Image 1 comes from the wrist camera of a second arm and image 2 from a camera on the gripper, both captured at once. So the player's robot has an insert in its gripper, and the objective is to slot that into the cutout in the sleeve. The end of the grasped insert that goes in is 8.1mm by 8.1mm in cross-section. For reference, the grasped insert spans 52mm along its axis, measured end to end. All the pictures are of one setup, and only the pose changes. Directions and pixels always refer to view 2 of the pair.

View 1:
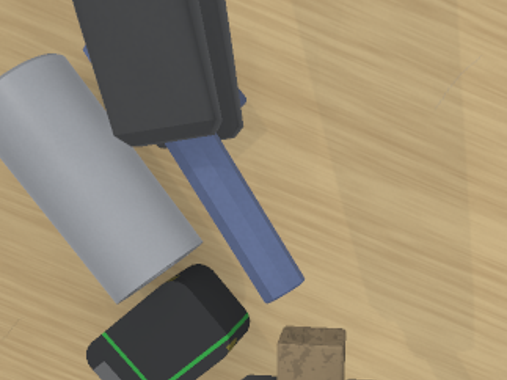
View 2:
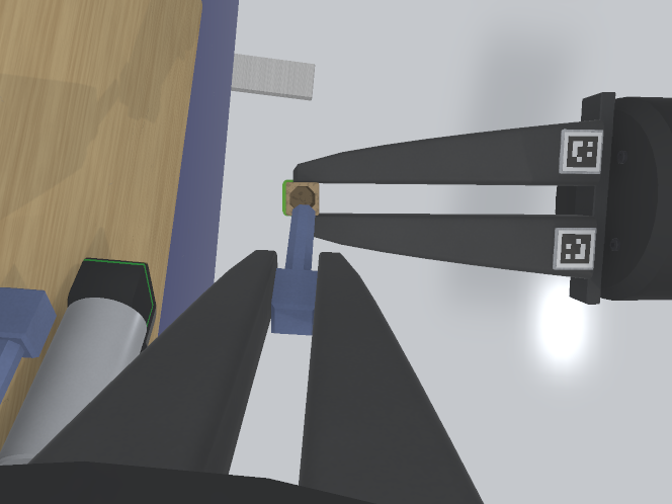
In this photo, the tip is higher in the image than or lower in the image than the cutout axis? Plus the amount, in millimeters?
lower, 5.0 mm
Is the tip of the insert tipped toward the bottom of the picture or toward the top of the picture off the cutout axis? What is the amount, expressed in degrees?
up, 33 degrees
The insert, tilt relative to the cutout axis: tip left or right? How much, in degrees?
right, 5 degrees
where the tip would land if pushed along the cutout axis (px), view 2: (303, 212)

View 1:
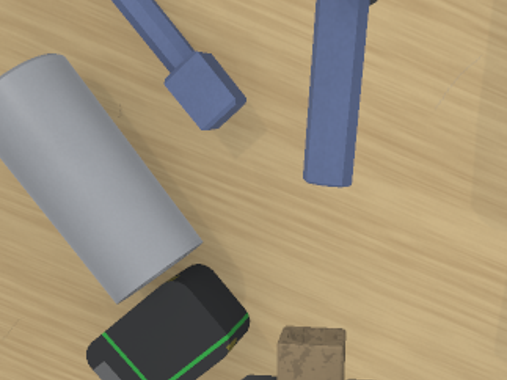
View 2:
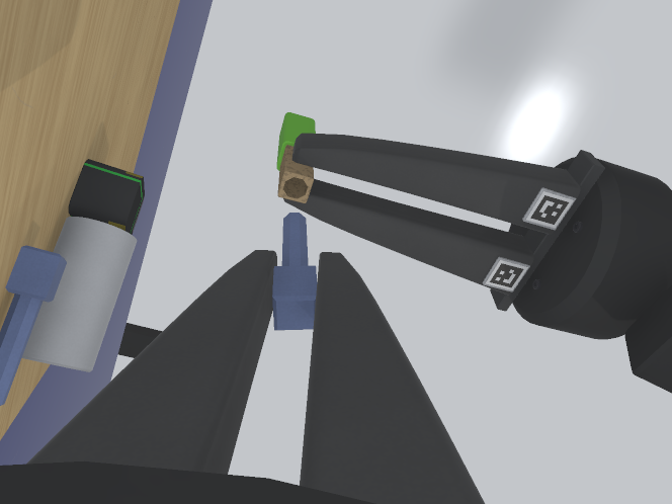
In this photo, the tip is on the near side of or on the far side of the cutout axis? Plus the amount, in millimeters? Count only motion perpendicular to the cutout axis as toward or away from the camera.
near side, 2.0 mm
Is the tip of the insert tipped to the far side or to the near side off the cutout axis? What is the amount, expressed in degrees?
far side, 3 degrees
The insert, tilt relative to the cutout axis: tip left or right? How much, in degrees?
left, 1 degree
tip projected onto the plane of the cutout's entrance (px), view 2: (295, 183)

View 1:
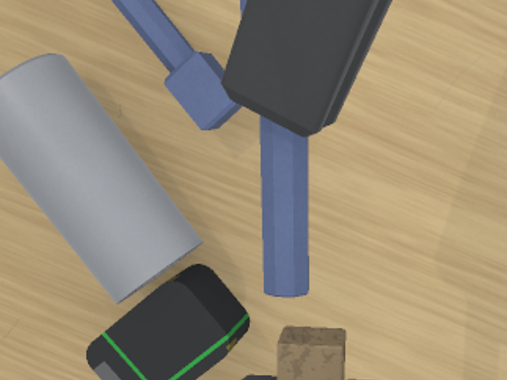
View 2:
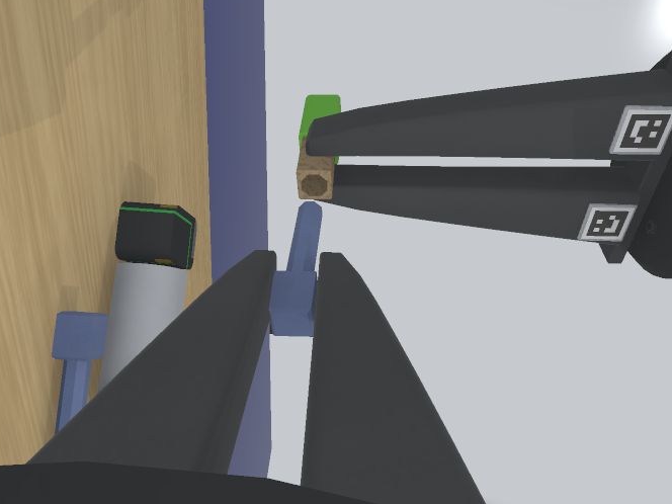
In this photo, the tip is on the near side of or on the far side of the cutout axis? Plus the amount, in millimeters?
far side, 5.2 mm
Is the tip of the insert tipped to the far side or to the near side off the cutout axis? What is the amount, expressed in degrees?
near side, 2 degrees
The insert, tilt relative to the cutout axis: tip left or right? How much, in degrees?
right, 2 degrees
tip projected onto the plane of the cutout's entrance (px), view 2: (312, 197)

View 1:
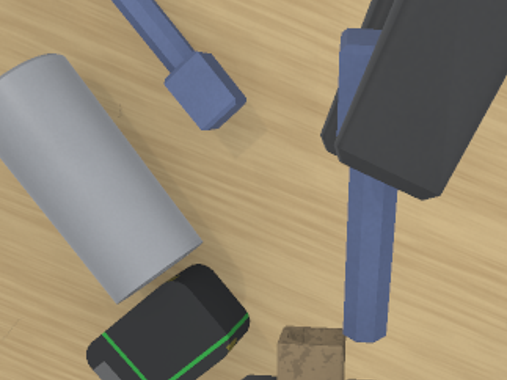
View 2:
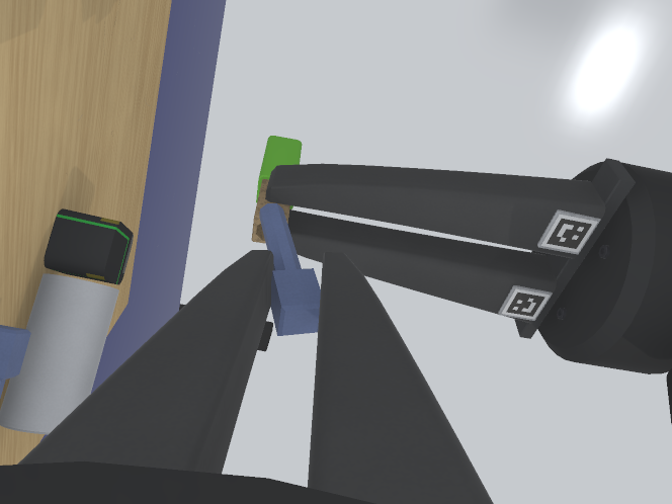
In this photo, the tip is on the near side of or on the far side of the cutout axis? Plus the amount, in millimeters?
near side, 9.7 mm
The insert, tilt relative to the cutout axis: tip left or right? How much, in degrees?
left, 15 degrees
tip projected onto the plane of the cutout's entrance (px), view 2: (271, 210)

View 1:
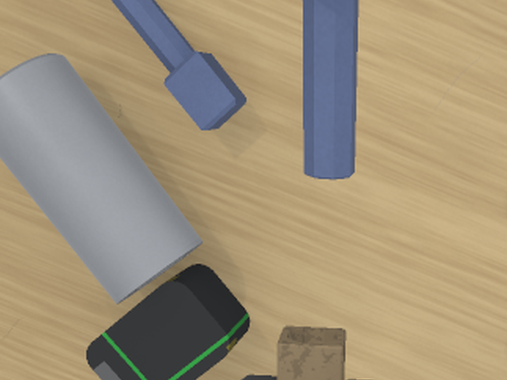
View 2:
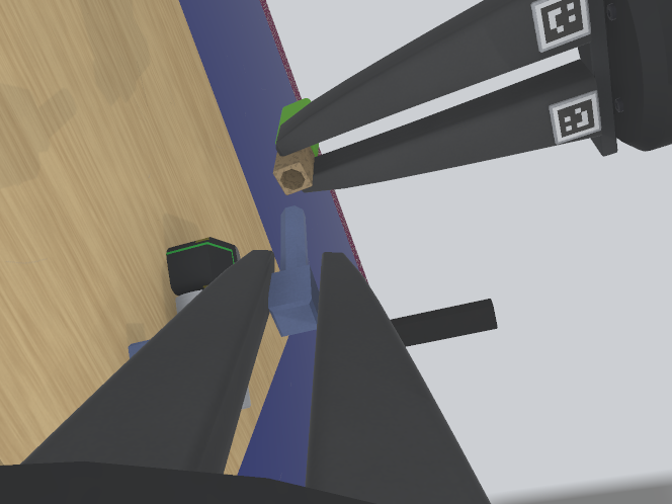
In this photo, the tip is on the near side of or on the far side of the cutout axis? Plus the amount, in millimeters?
near side, 4.3 mm
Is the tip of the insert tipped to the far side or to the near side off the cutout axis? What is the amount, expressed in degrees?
far side, 2 degrees
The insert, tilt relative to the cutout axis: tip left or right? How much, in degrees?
left, 5 degrees
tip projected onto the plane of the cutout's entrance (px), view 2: (298, 171)
